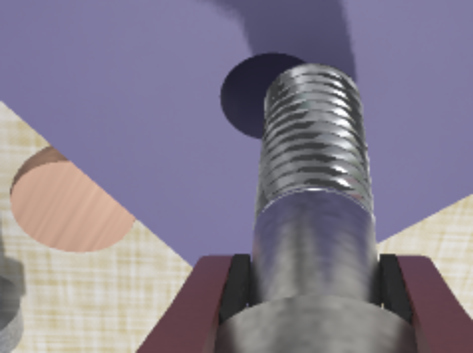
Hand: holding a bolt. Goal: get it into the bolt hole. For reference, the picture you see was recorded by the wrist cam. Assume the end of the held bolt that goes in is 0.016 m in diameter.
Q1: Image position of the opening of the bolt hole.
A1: [272, 98]
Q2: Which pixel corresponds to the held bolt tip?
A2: [313, 102]
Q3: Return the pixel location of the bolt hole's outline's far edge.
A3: [277, 140]
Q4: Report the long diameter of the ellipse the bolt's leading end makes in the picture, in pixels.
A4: 89 px
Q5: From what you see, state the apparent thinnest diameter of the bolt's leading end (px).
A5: 74 px
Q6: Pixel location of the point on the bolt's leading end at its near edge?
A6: [310, 64]
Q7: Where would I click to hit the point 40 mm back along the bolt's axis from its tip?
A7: [314, 289]
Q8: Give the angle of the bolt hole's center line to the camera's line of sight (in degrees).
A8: 33.1°
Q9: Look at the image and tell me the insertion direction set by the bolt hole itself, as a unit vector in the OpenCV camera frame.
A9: [-0.07, -0.57, 0.82]
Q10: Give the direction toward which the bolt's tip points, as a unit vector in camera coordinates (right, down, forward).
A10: [0.00, -0.57, 0.82]
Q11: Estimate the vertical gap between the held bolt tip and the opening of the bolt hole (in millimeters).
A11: 3.8 mm
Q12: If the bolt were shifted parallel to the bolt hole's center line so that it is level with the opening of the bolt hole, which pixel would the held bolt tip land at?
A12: [311, 89]
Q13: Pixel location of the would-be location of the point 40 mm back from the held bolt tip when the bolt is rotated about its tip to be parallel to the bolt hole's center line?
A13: [339, 288]
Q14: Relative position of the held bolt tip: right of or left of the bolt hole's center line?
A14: right
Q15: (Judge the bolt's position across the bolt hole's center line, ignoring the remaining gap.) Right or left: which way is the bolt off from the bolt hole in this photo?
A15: It's off to the right.
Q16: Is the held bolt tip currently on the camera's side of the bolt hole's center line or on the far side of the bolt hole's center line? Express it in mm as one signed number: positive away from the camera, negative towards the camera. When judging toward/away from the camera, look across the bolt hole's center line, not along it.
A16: -0.9
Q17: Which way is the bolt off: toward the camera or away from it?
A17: Toward the camera, 0.9 mm.
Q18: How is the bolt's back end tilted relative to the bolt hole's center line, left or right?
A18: left
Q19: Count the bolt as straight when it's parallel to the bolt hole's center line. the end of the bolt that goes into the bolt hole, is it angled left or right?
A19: right
